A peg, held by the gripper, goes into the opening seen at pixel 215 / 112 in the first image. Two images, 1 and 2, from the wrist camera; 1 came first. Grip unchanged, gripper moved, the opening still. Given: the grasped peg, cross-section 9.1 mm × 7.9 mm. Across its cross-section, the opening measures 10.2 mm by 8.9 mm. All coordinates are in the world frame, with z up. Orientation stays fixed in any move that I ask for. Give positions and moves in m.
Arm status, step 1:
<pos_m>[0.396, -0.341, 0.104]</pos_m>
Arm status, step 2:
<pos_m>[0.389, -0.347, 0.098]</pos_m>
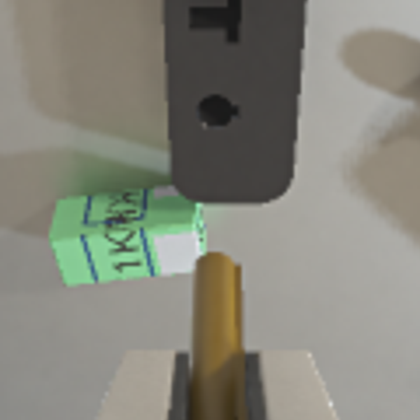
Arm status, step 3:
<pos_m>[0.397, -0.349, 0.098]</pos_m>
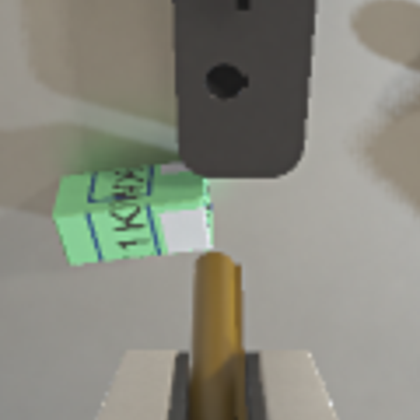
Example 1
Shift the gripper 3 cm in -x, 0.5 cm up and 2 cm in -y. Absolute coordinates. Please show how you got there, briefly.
Now at [0.397, -0.349, 0.098]
Move by [-0.030, -0.020, 0.005]
x: 0.397 - 0.030 = 0.367
y: -0.349 - 0.020 = -0.369
z: 0.098 + 0.005 = 0.103
Final answer: [0.367, -0.369, 0.103]

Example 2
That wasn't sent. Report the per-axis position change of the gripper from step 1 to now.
[0.001, -0.008, -0.006]

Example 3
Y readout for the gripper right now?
-0.349 m
